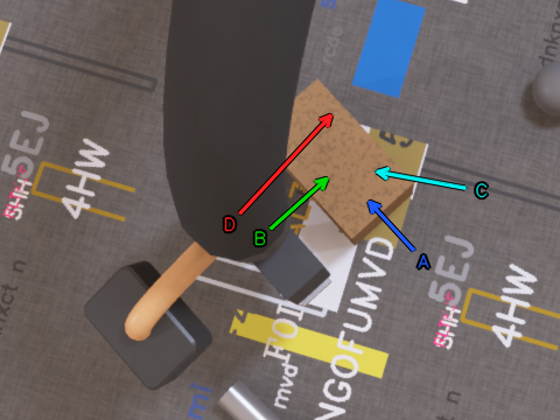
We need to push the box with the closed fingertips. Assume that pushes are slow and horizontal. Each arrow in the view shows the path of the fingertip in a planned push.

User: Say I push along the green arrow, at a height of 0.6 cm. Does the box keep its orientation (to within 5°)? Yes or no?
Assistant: Yes
